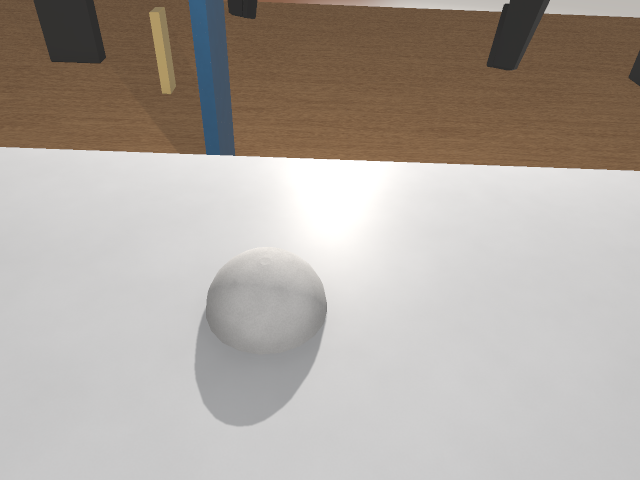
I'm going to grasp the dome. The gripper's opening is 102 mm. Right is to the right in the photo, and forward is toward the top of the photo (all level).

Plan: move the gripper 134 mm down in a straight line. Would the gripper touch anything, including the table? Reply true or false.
true
